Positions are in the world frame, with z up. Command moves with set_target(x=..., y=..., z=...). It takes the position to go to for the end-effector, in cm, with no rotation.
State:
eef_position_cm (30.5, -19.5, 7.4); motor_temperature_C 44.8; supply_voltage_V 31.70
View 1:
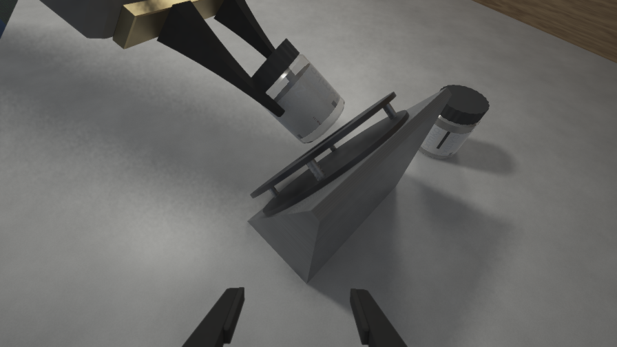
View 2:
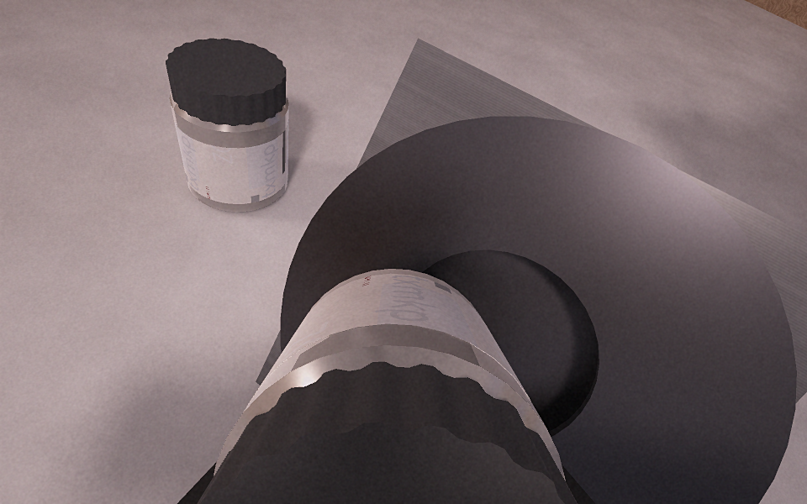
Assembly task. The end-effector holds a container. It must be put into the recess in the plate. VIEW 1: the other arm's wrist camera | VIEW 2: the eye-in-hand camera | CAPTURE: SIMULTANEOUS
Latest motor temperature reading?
44.8 C
